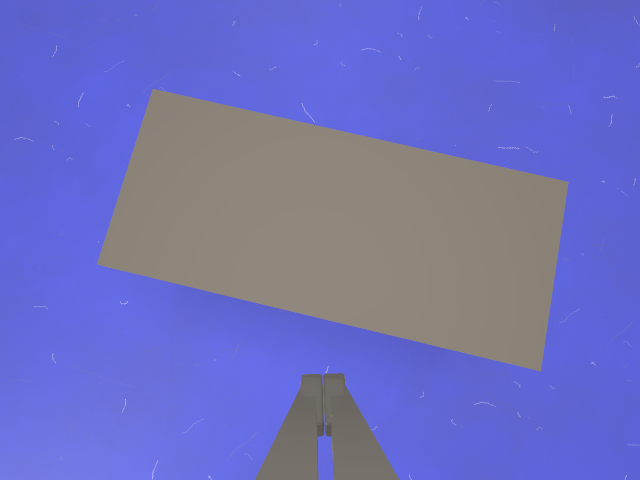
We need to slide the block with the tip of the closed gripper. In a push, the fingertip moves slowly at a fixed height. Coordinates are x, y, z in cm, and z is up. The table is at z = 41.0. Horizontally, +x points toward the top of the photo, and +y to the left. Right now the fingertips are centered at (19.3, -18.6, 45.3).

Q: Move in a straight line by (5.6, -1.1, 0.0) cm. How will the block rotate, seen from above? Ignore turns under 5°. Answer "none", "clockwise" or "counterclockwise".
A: counterclockwise

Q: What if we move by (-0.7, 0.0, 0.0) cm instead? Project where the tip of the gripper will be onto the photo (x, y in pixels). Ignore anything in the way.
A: (322, 400)

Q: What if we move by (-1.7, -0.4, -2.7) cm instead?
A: (331, 401)

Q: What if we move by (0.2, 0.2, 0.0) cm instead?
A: (318, 373)

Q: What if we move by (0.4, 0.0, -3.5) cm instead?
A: (322, 348)

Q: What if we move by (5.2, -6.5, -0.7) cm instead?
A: (483, 239)

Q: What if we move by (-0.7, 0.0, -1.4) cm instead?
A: (322, 388)

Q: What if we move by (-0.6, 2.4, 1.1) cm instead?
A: (248, 408)
